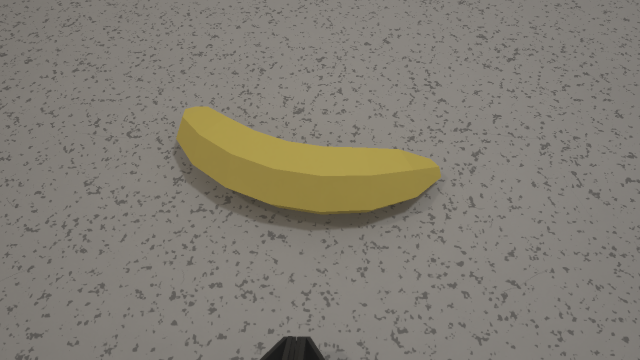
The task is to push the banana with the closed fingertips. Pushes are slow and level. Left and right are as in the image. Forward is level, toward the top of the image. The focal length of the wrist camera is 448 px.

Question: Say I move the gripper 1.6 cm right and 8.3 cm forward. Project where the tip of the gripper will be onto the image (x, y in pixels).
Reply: (336, 173)

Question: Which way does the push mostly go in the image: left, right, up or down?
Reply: up

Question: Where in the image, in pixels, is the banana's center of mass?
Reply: (288, 165)

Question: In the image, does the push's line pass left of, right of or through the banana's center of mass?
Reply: Right of it

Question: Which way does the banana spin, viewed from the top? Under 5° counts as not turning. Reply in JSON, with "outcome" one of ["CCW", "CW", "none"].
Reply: {"outcome": "CCW"}
